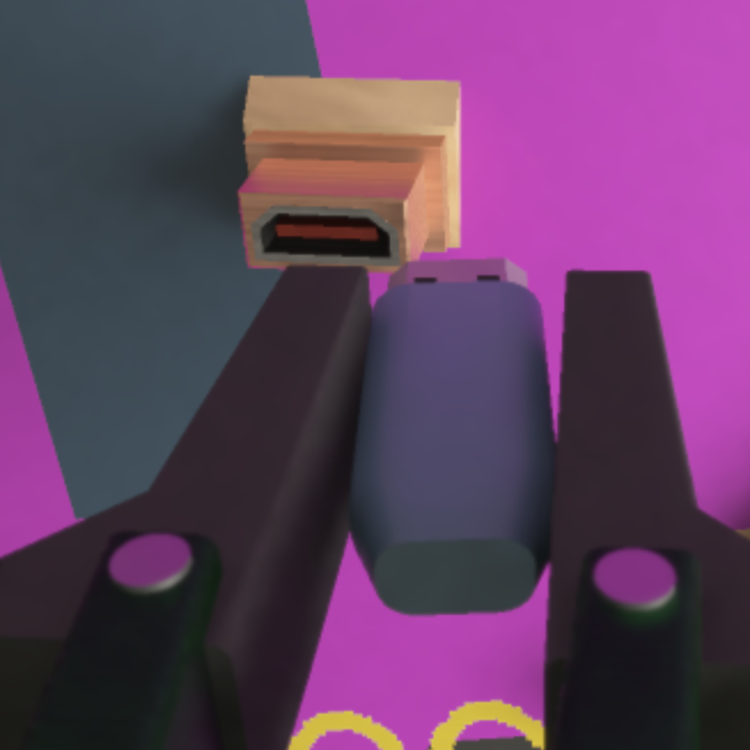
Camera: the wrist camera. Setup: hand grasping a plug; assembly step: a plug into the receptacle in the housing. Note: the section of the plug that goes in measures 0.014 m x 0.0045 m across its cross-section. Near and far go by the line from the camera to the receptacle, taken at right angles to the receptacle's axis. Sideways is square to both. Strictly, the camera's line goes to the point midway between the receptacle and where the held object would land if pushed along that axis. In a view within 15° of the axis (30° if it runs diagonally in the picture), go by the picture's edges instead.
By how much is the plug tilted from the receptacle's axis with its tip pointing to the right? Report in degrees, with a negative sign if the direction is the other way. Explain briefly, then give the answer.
Tip at (457, 277)
30 mm back along its center line: (456, 466)
If it were straight, that would be at (399, 450)
The difference has a component of 58.7 px to the right
At about 12.28 px/mm, that's 58.7 / 12.28 = 4.8 mm
Its back end leans asin(4.8 / 30) = 9° that way, so its tip points to the left
So: -9
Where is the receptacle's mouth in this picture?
(324, 235)
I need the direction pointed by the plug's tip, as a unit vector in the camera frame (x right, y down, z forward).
[-0.03, -0.55, 0.84]
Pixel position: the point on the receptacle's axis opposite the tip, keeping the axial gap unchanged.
(306, 267)
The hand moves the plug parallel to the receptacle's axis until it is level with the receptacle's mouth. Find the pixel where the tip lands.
(468, 244)
